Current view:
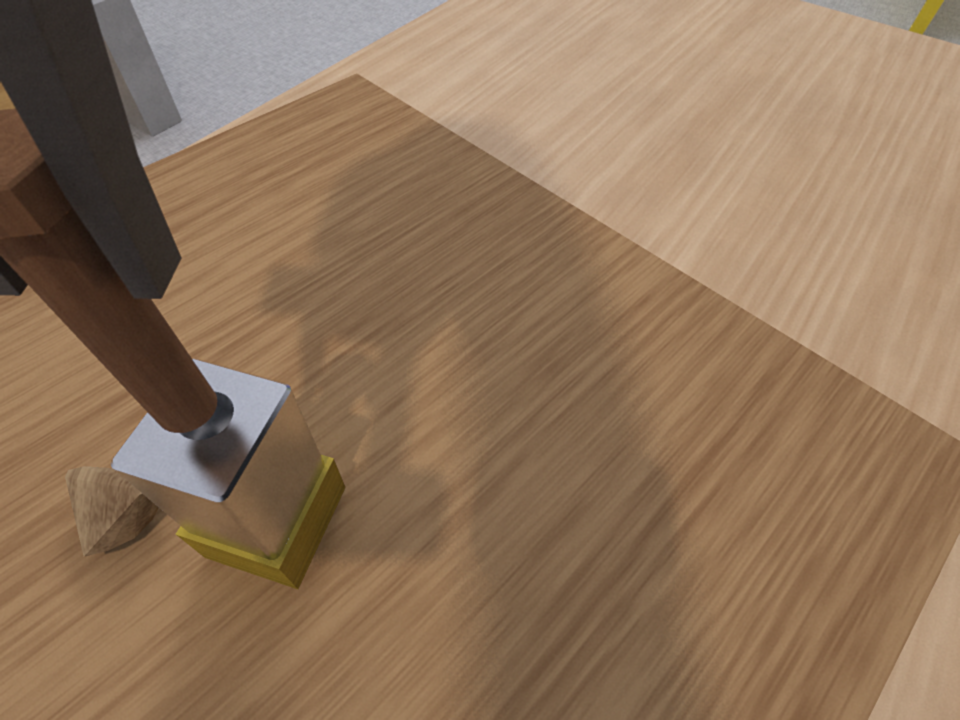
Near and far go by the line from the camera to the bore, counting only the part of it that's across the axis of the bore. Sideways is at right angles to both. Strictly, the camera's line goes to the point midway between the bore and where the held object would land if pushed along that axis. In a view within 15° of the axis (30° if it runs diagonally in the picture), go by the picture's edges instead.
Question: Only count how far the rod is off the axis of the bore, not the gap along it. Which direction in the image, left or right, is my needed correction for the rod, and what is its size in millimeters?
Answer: Right, 2 mm

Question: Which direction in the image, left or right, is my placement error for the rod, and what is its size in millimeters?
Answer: Left, 2 mm

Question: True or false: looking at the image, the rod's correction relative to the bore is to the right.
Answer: True

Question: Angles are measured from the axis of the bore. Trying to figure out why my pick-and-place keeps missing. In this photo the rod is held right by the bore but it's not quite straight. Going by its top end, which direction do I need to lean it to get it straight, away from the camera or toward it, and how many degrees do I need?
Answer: Away from the camera, 2°

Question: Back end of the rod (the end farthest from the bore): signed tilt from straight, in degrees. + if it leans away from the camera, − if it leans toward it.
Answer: -2°

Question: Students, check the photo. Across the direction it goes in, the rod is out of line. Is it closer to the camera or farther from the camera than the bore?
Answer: Closer
